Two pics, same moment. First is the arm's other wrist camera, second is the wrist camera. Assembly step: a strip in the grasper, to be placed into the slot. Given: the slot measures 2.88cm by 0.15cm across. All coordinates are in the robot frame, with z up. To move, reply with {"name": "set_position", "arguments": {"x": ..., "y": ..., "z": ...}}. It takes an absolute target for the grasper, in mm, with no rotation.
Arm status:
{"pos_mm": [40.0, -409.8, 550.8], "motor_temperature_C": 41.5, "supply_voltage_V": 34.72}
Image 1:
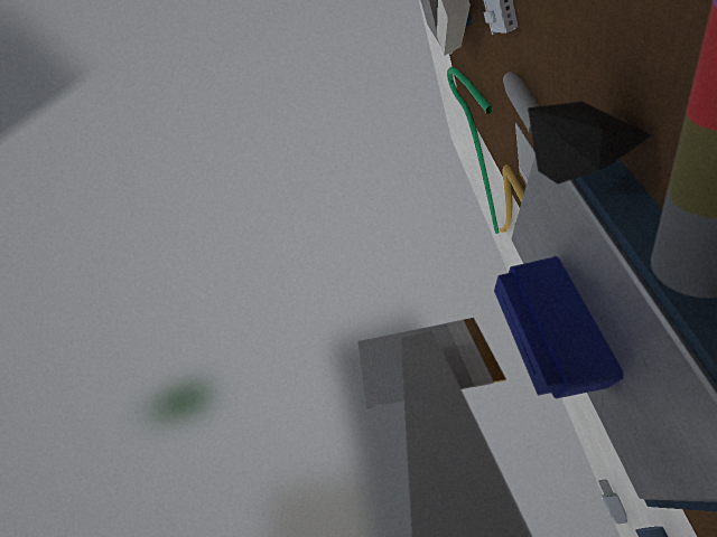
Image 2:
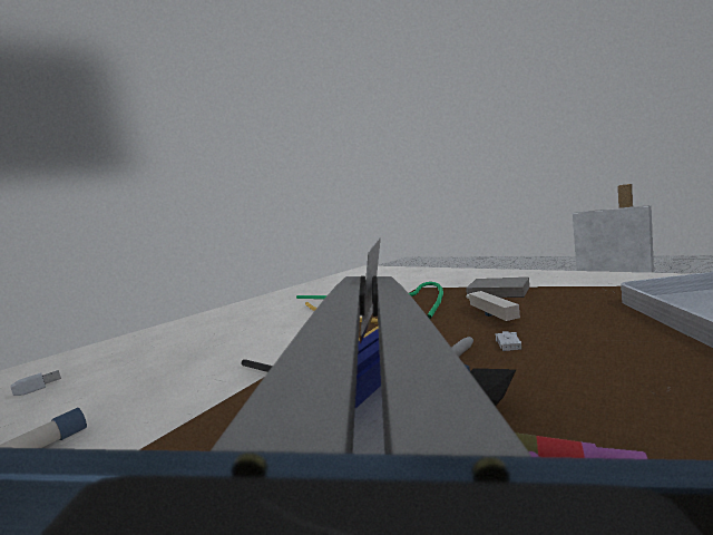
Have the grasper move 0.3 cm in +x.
{"name": "set_position", "arguments": {"x": 43.0, "y": -409.8, "z": 550.8}}
